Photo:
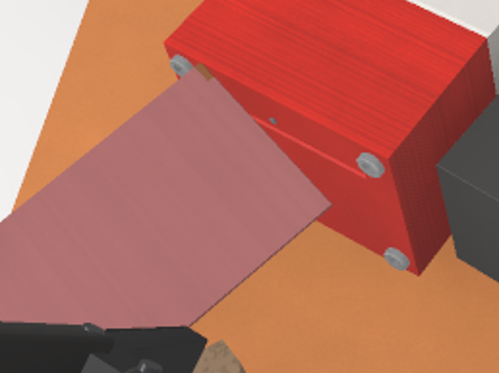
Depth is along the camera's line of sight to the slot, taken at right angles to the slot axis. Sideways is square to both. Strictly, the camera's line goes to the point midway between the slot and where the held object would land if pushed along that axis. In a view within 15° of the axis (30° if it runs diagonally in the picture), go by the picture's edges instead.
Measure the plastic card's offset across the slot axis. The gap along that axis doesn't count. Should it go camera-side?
No.
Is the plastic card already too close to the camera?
Yes
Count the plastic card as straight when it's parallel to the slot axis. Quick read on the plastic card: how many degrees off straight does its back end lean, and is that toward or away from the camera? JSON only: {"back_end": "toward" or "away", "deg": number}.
{"back_end": "away", "deg": 16}
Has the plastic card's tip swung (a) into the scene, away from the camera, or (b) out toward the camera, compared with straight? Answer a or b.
b
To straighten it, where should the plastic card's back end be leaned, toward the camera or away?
It should be leaned toward the camera.
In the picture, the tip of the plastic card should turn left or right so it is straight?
left
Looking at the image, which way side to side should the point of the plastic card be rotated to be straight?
Left
